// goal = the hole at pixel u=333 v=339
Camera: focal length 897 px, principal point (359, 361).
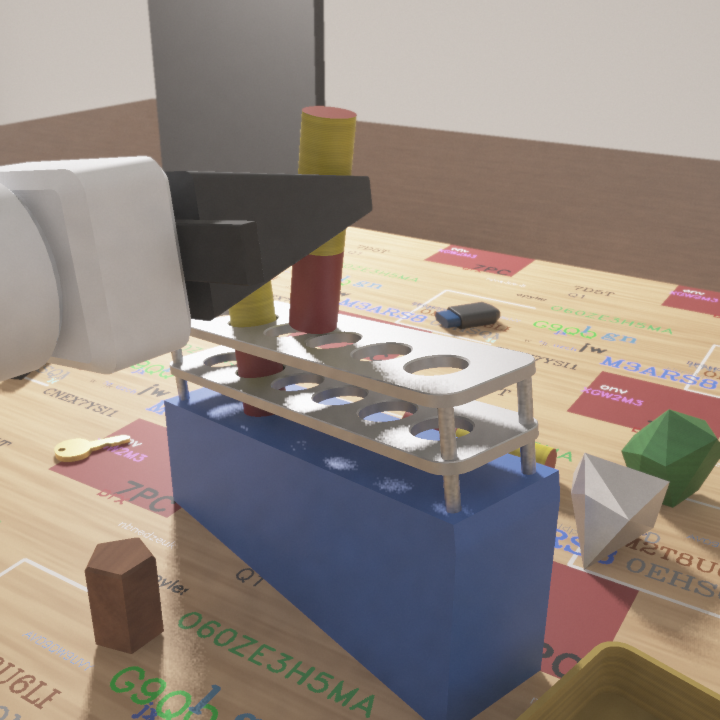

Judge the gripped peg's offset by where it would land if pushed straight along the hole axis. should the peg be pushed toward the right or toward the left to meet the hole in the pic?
toward the right

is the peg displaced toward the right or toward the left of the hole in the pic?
toward the left

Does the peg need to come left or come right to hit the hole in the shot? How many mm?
Right, 7.1 mm

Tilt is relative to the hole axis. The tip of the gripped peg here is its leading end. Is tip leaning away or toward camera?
away

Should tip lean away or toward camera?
toward

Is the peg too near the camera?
No

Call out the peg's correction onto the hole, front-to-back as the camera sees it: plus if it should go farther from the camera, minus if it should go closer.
-17.6 mm

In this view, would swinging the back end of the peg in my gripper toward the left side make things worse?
No

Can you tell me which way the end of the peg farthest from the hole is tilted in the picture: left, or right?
Right

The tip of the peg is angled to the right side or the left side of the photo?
It is angled to the left side.
